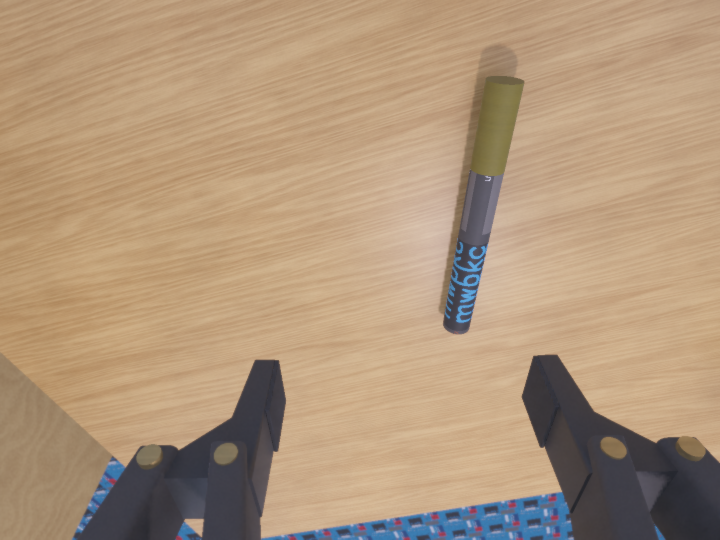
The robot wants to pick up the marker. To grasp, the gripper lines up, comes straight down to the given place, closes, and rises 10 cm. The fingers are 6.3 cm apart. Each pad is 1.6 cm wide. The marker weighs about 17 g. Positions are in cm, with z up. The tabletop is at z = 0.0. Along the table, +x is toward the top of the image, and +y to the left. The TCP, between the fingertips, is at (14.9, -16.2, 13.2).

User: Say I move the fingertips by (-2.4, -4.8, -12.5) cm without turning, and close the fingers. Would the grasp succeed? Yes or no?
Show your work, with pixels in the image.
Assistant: Open fingertips: (413, 221) and (536, 219)
Their height above the table: 0.7 cm
Way in: clear.
The fingers overlap it by 0.9 cm from their tips.
Width at the pads: 1.5 cm
Once gripped, the pads press on it head-on.
Weight: about 17 g
Center of mass: (476, 223), 0.1 cm horizontally from the middle of where it's gripped
The pads can hold that.
Answer: Yes

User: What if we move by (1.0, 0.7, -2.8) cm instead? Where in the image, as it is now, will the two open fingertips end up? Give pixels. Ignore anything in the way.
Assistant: (270, 285) and (482, 281)

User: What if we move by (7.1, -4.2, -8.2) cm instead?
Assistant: (430, 27) and (630, 22)

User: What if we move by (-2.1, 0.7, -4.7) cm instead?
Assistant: (286, 320) and (456, 317)

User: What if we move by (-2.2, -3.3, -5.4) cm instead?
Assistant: (392, 311) and (556, 308)

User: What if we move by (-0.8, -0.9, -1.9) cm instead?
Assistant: (322, 348) and (530, 344)

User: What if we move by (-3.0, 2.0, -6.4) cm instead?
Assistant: (262, 309) and (415, 307)

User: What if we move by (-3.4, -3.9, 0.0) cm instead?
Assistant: (422, 455) and (631, 451)

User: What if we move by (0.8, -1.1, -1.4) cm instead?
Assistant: (327, 320) and (558, 315)
